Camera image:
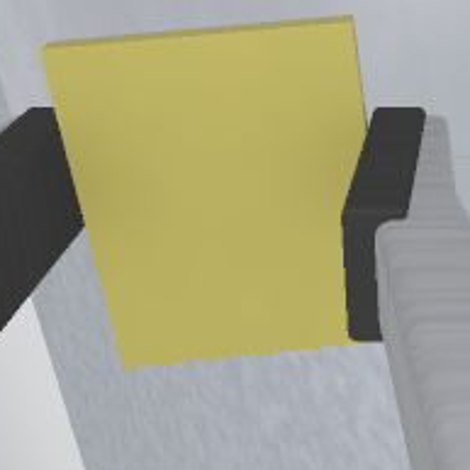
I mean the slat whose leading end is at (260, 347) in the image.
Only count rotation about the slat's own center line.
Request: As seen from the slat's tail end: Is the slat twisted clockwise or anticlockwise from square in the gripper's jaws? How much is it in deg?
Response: anticlockwise, 4 degrees
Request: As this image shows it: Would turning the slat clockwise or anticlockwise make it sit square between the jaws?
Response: clockwise
